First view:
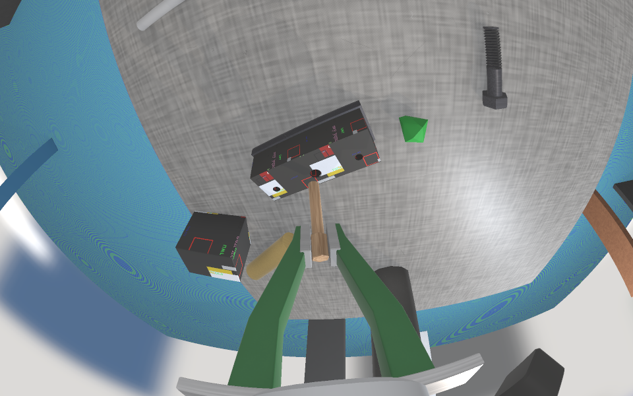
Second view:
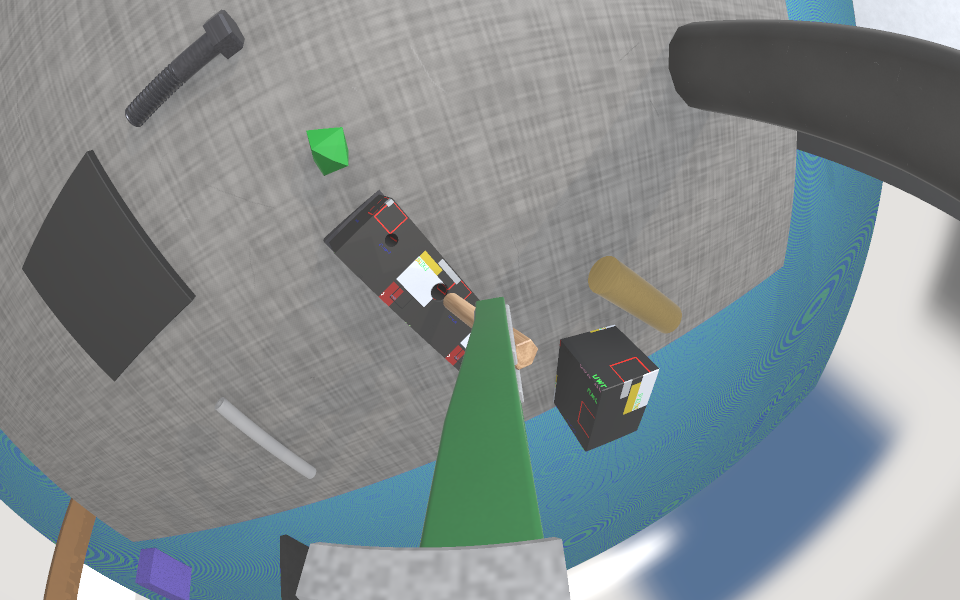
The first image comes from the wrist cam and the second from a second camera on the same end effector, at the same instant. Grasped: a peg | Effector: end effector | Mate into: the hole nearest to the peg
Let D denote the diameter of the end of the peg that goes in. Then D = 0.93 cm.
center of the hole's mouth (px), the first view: (315, 173)
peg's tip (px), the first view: (313, 184)
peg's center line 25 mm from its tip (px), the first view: (315, 208)
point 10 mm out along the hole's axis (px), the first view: (316, 182)
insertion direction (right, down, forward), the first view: [-0.06, -0.79, 0.61]
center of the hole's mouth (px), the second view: (439, 292)
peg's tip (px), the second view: (451, 301)
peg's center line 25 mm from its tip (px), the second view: (472, 316)
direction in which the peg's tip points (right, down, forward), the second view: [-0.48, -0.30, 0.82]
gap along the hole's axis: 11 mm
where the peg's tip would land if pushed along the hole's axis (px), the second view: (443, 294)
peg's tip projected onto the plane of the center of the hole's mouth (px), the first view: (312, 175)
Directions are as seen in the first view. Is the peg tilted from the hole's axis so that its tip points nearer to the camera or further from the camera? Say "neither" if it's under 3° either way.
neither
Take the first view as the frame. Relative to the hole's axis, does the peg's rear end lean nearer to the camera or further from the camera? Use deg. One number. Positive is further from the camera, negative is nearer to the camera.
1
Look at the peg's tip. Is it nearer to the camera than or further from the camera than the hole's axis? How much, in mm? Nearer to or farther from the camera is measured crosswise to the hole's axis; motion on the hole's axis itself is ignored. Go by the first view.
further, 2 mm
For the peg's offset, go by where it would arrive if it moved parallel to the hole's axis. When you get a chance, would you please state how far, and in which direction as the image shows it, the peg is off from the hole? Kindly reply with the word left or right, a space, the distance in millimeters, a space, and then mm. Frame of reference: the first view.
left 2 mm
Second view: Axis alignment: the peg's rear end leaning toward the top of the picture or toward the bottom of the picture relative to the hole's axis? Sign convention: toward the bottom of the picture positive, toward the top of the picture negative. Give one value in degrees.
-1
